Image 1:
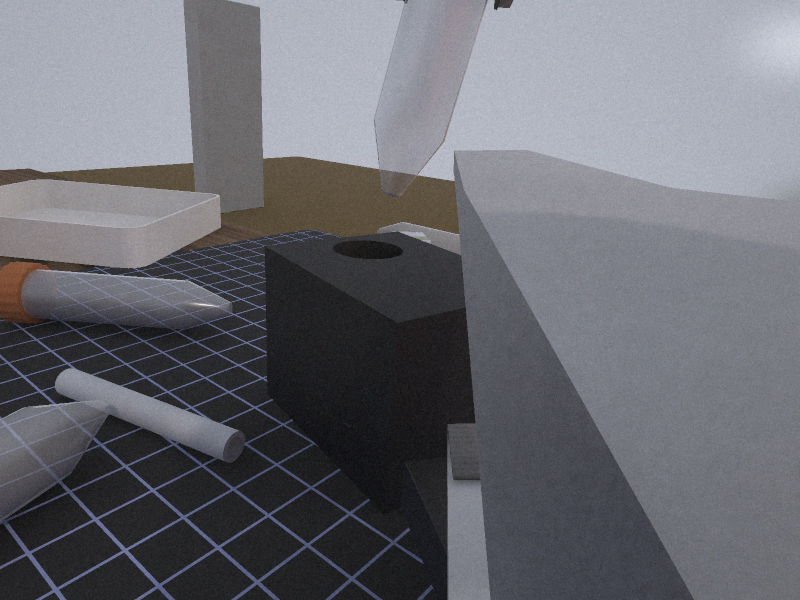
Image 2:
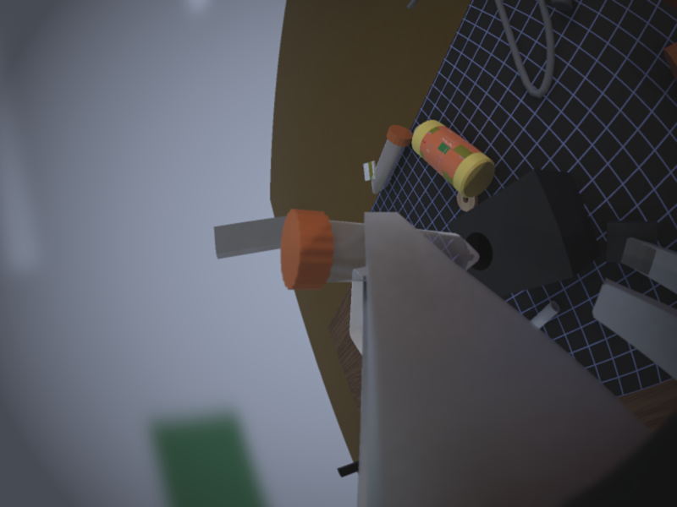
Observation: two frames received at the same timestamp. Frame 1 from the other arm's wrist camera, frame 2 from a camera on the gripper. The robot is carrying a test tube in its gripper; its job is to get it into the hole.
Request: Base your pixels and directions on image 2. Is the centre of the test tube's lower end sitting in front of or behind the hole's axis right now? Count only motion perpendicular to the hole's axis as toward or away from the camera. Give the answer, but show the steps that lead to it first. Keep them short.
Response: Image 2: tip at (475, 256), hole at (477, 251)
Image 1: tip at (390, 194), hole at (368, 249)
Let g be the gap along the axis, d the offset away from image 2's camera, and s the offset downward in image 2
s ≈ 2.9 mm
In image 2 it looks 2.5 mm out along the axis: 0.66 g + 0.75 d - 0.01 s = 2.5
In image 1 it looks 20.2 mm out along the axis: 0.97 g + 0.23 d - 0.13 s = 20.2
Solving: g = 25.8 mm, d = -19.3 mm
So: In front
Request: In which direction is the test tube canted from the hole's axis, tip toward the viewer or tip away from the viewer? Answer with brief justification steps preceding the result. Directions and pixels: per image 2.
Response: Tip at (475, 256)
50 mm back along its center line: (416, 254)
If it were straight, that would be at (412, 274)
The difference has a component of 6.4 px toward the viewer
At about 1.1 px/mm, that's 6.4 / 1.1 = 5.8 mm
Its tail end leans asin(5.8 / 50) = 7° that way, so its tip points away from the viewer
So: Away
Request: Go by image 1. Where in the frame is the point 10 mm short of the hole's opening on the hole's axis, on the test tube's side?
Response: (369, 225)
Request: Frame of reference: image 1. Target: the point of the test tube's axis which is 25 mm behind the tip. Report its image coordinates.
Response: (410, 125)
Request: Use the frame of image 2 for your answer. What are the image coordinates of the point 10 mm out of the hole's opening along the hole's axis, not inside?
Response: (469, 254)
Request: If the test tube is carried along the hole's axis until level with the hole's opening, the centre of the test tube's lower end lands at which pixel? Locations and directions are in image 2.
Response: (498, 249)
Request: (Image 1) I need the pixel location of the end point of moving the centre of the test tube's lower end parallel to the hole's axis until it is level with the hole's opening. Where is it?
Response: (386, 263)
